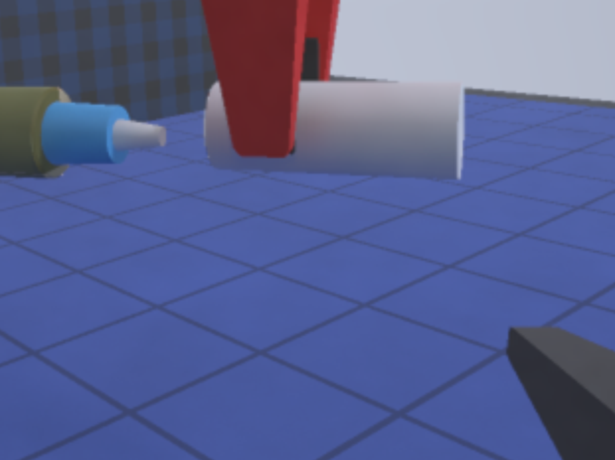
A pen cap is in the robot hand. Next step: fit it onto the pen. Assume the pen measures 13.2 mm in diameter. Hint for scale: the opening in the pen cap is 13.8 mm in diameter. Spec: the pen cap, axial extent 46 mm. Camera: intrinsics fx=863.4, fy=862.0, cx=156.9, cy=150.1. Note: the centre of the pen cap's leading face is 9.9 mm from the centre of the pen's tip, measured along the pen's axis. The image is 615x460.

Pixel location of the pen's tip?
x=162, y=136
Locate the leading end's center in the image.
x=218, y=125
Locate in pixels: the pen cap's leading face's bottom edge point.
x=216, y=169
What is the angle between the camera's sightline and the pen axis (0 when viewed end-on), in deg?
67.9°
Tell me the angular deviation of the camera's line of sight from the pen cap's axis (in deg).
71.5°
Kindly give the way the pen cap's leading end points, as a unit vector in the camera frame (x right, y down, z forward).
[-0.92, -0.03, 0.38]
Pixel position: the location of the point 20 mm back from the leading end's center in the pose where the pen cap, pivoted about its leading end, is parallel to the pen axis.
x=316, y=127
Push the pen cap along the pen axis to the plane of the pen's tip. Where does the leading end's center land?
x=172, y=124
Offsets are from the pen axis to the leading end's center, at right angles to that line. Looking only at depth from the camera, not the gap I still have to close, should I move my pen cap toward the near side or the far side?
Toward the near side.
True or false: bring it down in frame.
True
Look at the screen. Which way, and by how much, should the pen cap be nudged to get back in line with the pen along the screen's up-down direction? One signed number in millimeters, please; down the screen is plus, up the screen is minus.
+2.6 mm
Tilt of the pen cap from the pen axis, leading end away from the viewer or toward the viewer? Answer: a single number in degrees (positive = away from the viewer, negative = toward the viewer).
0.0
